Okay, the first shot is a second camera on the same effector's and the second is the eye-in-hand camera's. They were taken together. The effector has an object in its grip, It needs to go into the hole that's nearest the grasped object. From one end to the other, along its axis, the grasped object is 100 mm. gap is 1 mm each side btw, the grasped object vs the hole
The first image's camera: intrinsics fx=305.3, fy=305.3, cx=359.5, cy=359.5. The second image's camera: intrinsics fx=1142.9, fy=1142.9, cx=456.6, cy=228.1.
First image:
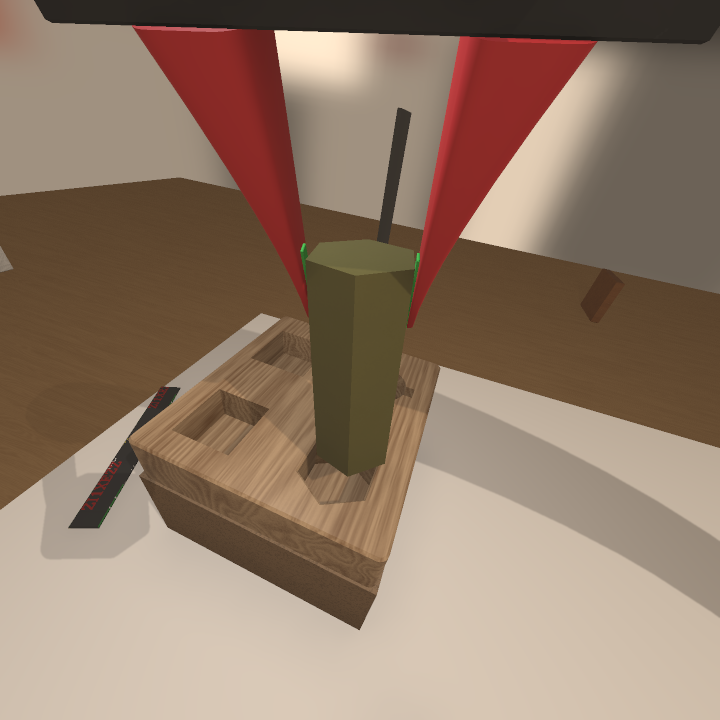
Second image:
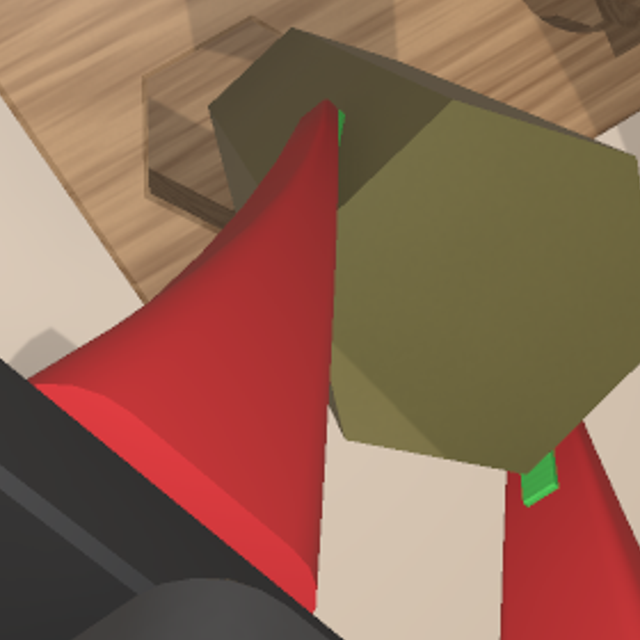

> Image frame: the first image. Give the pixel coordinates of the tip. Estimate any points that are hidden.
(353,443)

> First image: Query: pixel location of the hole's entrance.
(338,467)

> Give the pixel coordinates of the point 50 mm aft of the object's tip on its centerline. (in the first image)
(357,369)

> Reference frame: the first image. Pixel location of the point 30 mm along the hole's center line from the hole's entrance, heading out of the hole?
(343,431)

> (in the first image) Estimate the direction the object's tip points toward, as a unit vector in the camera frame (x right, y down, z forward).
[-0.05, 0.81, 0.59]

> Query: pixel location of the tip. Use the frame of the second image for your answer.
(317,137)

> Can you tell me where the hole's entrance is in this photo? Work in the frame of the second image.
(250,136)

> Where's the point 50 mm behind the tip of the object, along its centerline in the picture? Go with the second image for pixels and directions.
(379,193)

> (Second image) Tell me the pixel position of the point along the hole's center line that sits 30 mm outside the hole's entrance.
(281,177)

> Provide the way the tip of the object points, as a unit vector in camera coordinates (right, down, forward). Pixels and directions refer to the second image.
[-0.29, -0.23, 0.93]

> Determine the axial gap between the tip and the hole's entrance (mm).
10.8 mm

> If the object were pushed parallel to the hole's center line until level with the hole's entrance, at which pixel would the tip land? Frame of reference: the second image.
(305,124)

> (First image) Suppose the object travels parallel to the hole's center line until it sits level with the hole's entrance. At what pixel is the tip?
(351,455)

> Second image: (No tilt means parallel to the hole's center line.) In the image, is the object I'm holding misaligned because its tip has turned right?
Yes

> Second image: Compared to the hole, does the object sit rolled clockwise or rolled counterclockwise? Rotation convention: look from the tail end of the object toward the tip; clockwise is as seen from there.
counterclockwise

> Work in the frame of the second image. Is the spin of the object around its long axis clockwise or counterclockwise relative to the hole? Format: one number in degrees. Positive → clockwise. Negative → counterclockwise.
-14

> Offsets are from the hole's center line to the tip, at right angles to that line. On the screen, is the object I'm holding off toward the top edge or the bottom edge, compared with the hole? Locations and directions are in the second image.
top

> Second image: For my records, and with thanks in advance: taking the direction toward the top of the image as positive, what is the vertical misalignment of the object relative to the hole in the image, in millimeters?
+1.4 mm

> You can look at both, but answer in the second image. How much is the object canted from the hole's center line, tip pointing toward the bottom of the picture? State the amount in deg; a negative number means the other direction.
4

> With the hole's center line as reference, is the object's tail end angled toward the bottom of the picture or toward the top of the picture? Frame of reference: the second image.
up

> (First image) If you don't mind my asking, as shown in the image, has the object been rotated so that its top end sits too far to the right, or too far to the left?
Its top end sits 5° too far to the left.

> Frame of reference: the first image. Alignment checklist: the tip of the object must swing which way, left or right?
left
